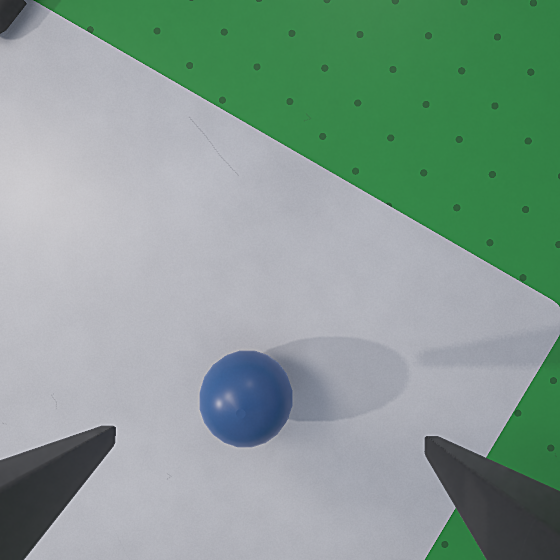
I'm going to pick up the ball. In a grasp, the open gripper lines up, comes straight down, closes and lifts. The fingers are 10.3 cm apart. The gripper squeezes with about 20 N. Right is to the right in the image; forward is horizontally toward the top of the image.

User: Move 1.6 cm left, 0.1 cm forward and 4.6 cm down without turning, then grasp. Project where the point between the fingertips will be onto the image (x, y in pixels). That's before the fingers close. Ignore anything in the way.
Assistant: [238, 395]

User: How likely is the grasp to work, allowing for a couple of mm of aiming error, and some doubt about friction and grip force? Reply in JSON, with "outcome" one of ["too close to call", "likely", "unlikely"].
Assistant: {"outcome": "likely"}
